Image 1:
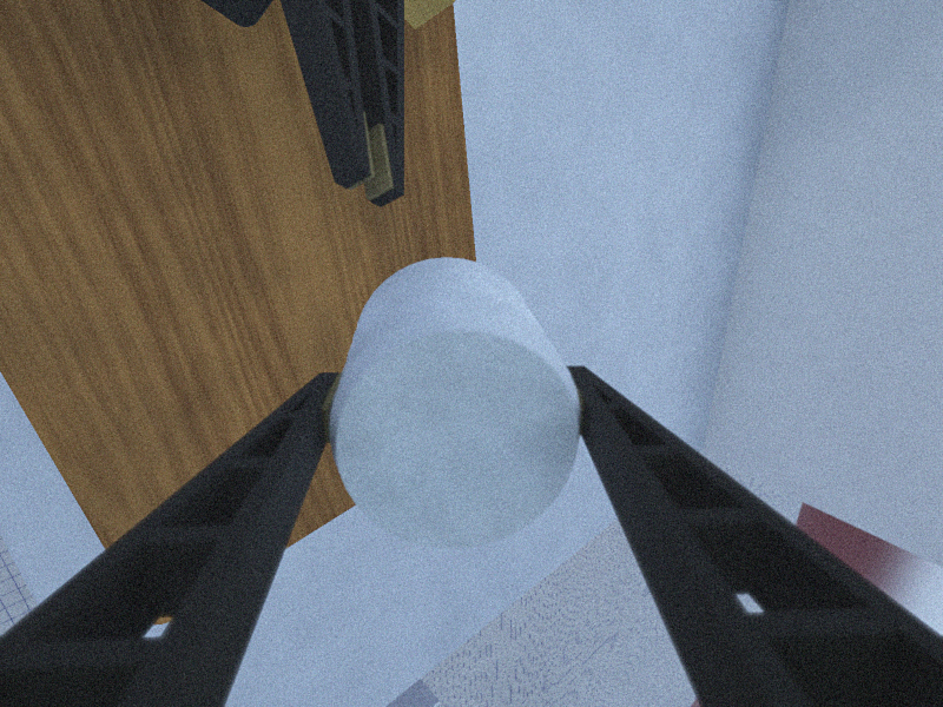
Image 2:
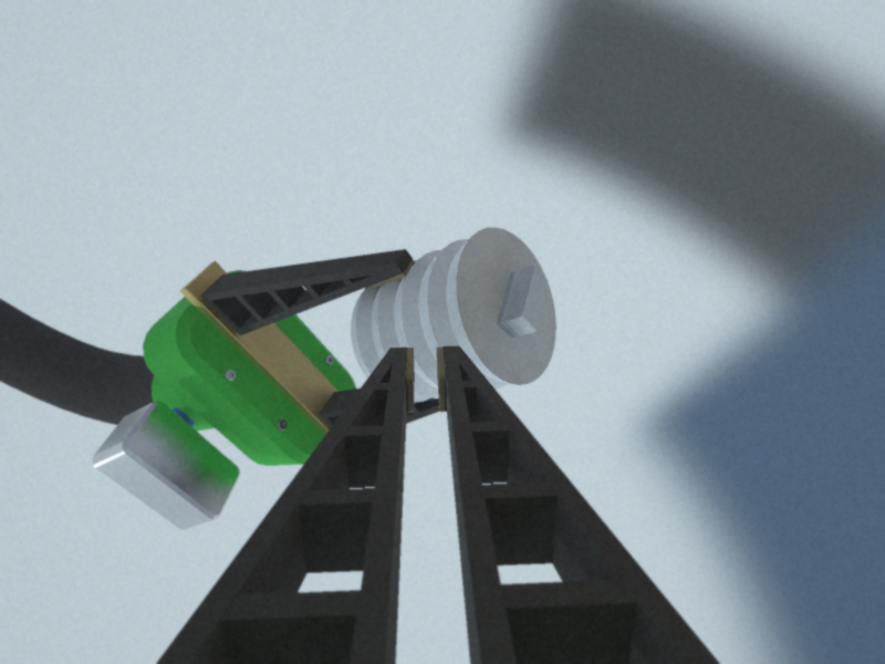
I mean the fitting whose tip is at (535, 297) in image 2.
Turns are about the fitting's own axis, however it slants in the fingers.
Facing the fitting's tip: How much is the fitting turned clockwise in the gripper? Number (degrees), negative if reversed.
-11

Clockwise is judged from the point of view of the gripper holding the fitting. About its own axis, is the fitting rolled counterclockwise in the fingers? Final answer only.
no

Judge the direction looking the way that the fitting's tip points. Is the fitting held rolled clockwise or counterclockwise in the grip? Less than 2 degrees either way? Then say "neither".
clockwise
